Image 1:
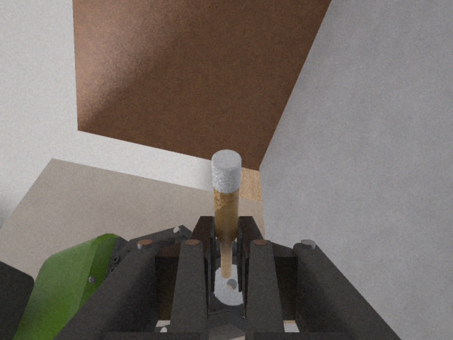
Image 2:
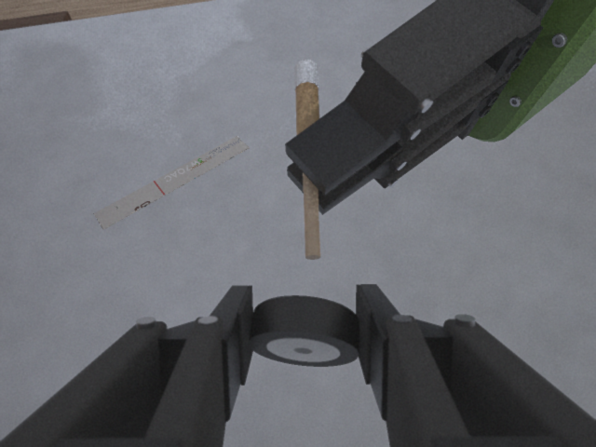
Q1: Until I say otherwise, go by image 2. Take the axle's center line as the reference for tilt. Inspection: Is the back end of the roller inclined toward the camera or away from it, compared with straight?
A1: The back end is inclined 11.5° toward the camera.
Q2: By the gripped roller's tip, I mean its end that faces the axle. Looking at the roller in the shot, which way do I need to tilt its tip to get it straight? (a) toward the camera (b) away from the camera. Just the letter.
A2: a
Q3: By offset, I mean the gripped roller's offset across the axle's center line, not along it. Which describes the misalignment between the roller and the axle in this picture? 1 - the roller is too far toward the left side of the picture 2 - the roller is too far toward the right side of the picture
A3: 1
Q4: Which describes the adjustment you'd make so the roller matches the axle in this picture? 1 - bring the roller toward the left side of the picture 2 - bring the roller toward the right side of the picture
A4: 2
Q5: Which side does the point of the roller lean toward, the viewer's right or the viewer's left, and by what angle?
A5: The viewer's right, 6.7°
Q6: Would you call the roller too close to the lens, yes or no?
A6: No
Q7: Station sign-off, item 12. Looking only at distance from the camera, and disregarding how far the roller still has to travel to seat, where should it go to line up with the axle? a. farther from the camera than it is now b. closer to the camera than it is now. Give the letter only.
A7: b
